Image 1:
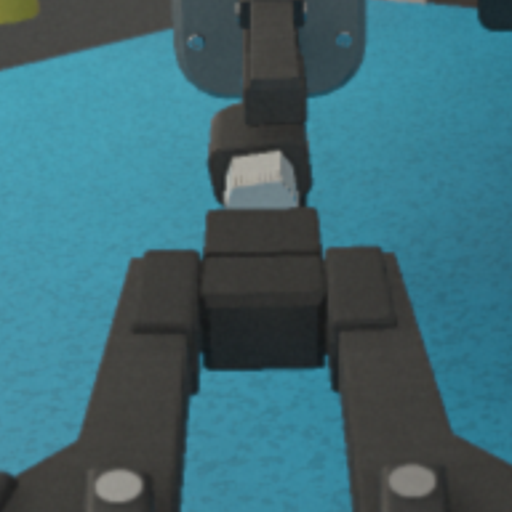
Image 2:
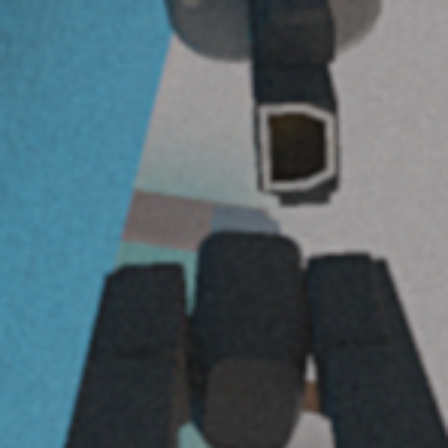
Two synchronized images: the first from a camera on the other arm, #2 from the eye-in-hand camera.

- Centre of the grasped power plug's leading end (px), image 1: (260, 205)
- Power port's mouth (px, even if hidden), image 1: (262, 244)
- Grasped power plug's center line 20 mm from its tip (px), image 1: (260, 155)
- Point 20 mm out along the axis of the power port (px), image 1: (262, 182)
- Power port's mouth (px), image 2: (298, 147)
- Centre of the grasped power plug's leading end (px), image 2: (243, 245)
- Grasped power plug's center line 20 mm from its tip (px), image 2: (247, 328)
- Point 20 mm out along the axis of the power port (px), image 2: (307, 209)
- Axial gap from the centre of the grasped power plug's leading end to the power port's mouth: 0.0283 m
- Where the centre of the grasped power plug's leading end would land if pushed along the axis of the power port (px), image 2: (239, 152)
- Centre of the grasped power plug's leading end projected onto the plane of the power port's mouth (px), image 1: (261, 294)
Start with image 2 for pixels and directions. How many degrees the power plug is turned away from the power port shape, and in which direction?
8° clockwise
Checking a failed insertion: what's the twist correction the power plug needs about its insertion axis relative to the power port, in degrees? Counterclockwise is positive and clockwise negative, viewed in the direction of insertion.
8°
